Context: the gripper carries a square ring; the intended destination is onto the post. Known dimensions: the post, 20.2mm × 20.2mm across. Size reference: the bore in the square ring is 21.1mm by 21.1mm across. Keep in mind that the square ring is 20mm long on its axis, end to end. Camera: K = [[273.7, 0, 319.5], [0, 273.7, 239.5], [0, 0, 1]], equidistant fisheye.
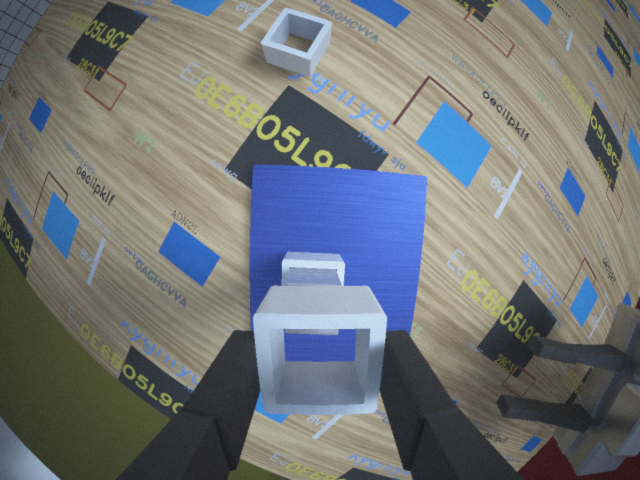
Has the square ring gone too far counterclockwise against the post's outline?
Yes
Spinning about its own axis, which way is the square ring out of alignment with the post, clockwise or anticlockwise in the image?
It's out anticlockwise.
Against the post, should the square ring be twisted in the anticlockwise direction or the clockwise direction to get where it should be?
clockwise
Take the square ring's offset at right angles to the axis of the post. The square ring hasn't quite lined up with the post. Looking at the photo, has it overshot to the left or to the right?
It has overshot to the right.
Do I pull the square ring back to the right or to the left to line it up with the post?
left
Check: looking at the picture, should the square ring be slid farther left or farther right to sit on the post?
Farther left
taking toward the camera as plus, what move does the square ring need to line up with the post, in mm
-2.2 mm
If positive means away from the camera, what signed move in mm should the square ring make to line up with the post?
+2.2 mm
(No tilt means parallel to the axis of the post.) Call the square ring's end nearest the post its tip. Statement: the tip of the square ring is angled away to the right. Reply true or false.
true
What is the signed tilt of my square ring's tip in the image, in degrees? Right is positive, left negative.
1.9°
